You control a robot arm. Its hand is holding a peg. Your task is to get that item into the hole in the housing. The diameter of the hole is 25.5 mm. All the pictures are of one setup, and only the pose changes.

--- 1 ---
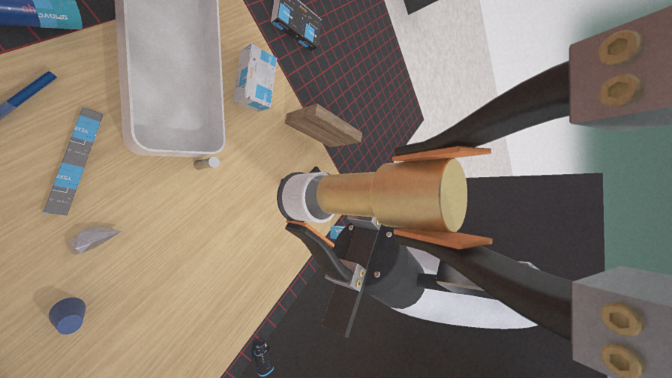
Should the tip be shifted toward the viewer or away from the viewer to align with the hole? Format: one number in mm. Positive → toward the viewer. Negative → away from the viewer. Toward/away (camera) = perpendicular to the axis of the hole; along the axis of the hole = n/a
3.0
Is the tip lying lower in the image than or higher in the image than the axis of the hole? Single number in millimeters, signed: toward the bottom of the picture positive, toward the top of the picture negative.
-1.8
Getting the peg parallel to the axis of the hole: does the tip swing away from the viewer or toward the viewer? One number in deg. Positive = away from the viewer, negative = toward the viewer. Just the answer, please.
2
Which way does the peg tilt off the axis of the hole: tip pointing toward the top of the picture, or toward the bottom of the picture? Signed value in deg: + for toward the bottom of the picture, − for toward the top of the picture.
-1
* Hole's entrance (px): (322, 197)
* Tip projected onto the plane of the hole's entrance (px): (326, 194)
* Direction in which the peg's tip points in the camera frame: [-0.73, 0.01, 0.68]

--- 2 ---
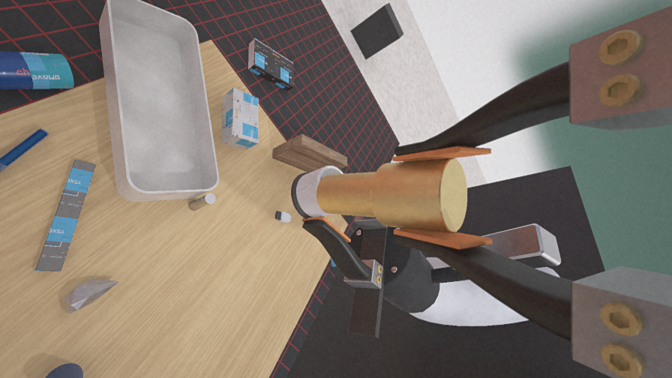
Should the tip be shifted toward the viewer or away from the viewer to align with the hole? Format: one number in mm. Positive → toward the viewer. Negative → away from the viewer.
-8.8
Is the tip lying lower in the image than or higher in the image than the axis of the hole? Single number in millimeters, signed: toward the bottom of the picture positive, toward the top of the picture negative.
2.4
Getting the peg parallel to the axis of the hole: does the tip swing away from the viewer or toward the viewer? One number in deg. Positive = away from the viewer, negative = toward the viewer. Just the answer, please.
-4
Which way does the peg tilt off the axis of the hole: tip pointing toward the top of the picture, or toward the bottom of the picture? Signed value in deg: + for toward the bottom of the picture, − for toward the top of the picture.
-13
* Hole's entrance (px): (335, 188)
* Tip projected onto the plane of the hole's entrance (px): (327, 195)
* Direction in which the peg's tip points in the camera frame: [-0.73, 0.01, 0.68]

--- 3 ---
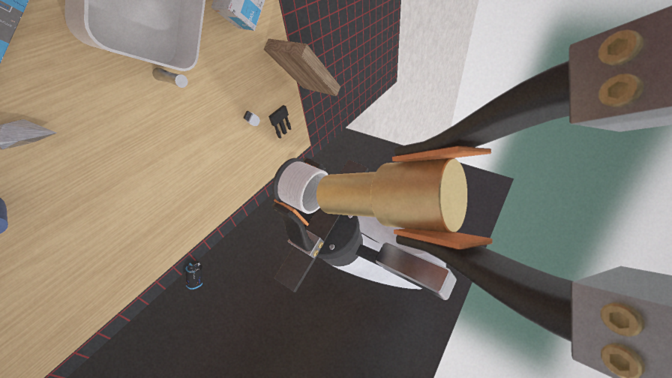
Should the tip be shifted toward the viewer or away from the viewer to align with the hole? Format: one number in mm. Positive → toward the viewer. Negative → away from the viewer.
-9.3
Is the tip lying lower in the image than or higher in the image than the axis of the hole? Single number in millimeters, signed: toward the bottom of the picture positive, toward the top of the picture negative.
-2.7
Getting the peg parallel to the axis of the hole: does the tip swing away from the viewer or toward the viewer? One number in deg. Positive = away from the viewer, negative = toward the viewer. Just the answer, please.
-17
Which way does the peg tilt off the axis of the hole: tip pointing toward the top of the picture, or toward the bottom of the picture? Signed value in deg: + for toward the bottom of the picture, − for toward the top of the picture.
16
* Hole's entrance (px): (316, 192)
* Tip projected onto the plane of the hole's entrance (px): (310, 184)
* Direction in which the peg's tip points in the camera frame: [-0.73, 0.01, 0.68]
